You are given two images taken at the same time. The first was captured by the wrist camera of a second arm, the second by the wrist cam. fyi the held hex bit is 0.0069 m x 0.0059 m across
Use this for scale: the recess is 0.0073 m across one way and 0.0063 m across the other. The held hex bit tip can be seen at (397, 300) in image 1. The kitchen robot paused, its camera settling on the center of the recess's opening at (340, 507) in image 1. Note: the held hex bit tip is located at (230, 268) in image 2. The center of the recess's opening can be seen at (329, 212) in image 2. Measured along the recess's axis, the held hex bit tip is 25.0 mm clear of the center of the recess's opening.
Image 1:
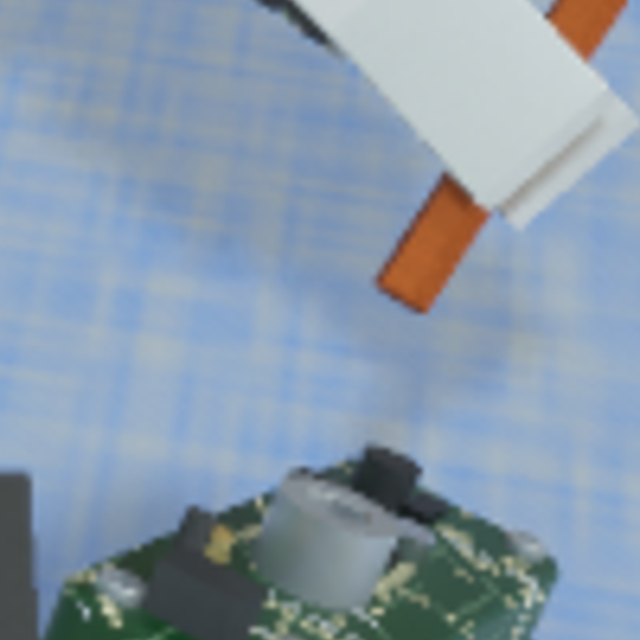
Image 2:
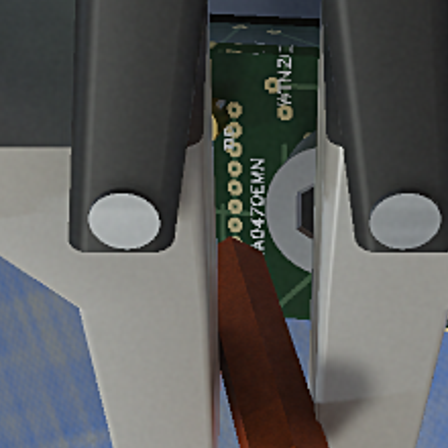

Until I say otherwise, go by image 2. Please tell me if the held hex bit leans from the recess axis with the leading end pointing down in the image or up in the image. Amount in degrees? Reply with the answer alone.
Up, 4°
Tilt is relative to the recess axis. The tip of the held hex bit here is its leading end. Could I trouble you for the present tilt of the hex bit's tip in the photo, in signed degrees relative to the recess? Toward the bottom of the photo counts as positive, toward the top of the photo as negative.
-4°
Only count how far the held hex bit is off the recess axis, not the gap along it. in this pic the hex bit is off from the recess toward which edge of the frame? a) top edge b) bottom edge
a
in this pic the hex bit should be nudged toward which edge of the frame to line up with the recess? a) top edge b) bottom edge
b
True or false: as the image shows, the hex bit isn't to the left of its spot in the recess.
False
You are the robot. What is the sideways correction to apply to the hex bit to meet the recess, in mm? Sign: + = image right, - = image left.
+4.8 mm
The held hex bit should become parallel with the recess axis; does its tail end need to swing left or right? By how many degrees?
Left, 21°
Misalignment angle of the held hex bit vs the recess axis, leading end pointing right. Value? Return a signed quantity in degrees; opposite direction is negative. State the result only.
-21
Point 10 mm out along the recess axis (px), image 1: (375, 427)
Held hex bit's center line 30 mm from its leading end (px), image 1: (551, 63)
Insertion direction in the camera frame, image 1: [-0.33, 0.89, 0.30]
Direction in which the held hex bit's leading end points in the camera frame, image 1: [-0.54, 0.84, 0.01]
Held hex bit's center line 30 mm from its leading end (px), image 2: (275, 422)
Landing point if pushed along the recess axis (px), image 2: (285, 191)
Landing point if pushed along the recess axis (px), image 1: (308, 505)
